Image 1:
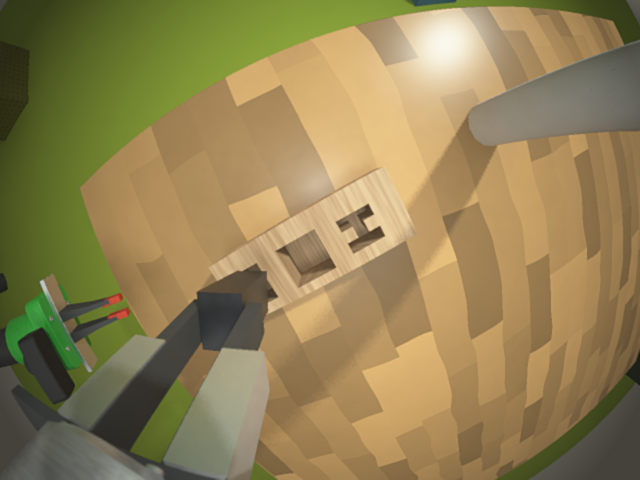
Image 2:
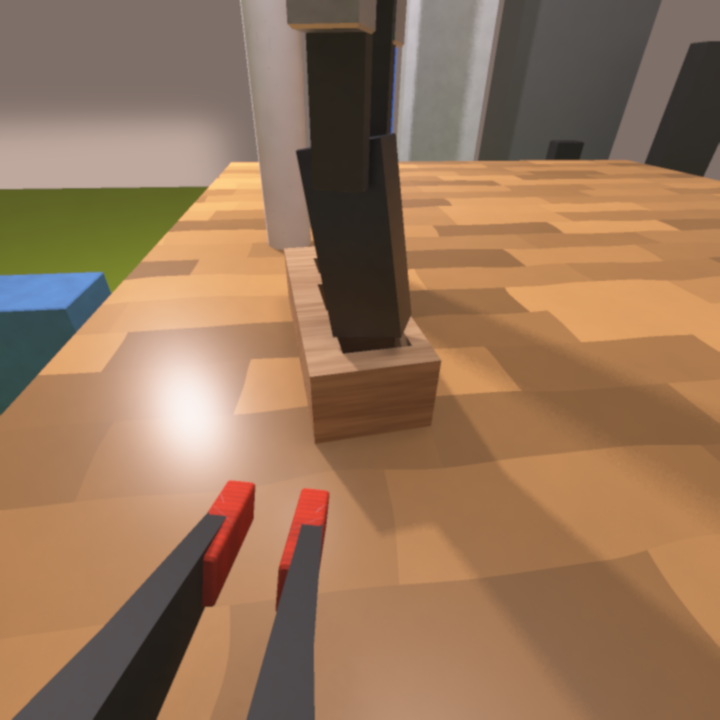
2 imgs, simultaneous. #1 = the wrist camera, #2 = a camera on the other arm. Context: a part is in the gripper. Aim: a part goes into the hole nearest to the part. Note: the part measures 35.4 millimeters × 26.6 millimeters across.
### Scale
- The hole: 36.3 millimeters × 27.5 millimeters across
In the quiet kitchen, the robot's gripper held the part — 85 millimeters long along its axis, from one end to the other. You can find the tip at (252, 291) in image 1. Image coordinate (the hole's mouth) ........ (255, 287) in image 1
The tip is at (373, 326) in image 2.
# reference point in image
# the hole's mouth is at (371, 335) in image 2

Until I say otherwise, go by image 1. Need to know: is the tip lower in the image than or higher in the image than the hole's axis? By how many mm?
lower, 1.0 mm

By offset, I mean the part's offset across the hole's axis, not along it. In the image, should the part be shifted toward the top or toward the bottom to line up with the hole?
Toward the top

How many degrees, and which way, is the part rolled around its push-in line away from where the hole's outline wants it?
30° clockwise.

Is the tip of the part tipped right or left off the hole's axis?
left

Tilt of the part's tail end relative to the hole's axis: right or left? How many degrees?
right, 2 degrees

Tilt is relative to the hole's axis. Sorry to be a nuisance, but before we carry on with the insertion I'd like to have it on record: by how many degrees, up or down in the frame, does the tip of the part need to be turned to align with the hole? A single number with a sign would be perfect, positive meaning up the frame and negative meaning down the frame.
+10°

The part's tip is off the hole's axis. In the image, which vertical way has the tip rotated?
Down

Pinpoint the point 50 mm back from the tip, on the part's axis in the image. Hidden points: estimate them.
(237, 306)

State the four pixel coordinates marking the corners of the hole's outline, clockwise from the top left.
(231, 277), (256, 262), (278, 297), (254, 309)

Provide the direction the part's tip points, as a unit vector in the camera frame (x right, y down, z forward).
[-0.03, -0.03, 1.00]

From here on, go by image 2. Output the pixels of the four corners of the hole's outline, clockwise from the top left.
(333, 326), (396, 320), (412, 345), (342, 354)

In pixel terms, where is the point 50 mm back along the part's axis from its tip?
(359, 228)

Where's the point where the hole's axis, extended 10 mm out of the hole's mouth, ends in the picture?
(371, 319)

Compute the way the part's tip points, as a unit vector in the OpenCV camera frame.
[0.14, 0.86, 0.49]

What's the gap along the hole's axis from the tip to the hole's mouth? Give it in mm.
6.5 mm

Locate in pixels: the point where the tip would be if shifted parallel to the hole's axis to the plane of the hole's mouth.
(372, 336)

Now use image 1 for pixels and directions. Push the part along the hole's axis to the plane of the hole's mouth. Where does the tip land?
(254, 288)
